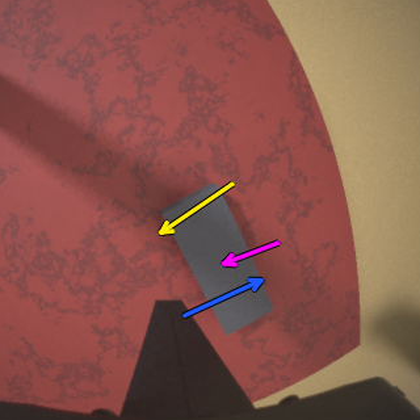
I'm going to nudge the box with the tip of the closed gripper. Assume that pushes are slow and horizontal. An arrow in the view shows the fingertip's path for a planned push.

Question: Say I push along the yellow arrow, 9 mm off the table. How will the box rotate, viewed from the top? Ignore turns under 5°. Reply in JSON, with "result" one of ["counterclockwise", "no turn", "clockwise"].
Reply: {"result": "counterclockwise"}
